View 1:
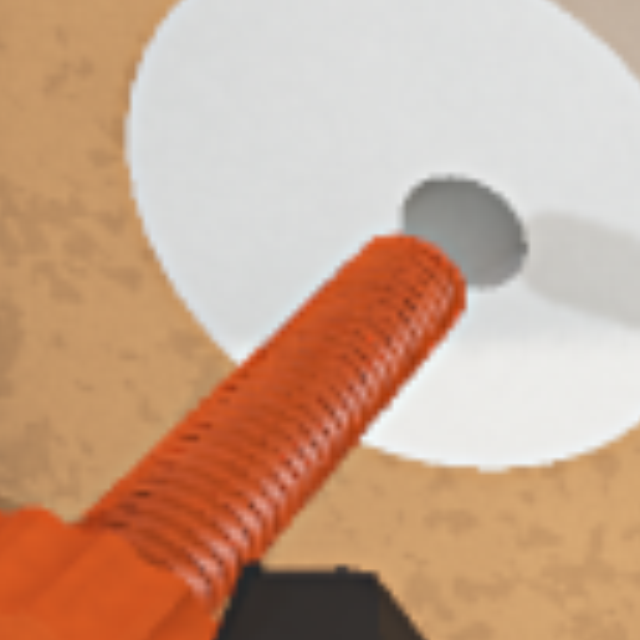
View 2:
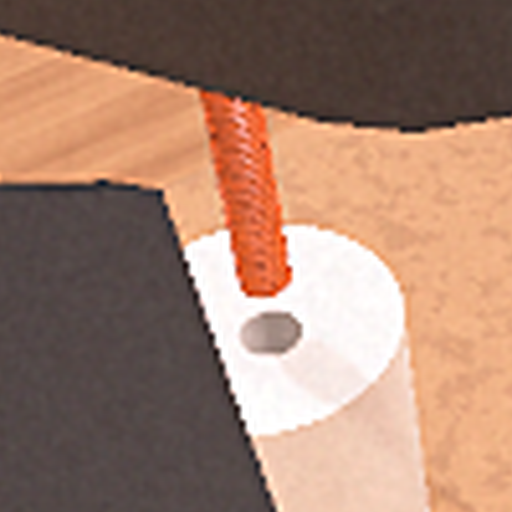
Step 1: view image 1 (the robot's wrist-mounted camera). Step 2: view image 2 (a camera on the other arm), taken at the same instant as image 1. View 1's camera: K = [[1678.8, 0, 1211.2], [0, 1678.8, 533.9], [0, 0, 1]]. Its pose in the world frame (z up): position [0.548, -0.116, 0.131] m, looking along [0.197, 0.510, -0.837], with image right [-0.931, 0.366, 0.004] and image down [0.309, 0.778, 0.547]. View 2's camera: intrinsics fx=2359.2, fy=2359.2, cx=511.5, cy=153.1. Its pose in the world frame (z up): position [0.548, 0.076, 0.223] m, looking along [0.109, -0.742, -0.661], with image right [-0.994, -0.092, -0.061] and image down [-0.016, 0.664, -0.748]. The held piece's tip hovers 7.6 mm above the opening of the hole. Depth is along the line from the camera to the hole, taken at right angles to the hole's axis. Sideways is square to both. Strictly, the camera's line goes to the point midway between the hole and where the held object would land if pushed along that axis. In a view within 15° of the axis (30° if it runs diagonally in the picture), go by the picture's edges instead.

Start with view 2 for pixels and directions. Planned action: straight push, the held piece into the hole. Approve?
Yes. It's lined up and straight, so slide it straight in.
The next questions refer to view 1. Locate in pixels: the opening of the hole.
(463, 234)
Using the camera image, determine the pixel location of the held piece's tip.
(412, 283)
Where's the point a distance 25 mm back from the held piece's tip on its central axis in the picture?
(166, 548)
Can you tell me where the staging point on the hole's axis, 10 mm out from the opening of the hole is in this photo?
(392, 311)
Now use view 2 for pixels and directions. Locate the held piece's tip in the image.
(265, 280)
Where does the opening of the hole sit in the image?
(270, 333)
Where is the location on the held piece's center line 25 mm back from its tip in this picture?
(231, 100)
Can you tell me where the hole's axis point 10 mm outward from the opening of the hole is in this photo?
(258, 266)
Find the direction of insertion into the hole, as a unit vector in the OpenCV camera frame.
[0.06, 0.75, 0.66]
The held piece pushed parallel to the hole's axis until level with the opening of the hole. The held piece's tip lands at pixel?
(274, 331)
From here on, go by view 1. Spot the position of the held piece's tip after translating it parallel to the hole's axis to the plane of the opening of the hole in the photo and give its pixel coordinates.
(465, 227)
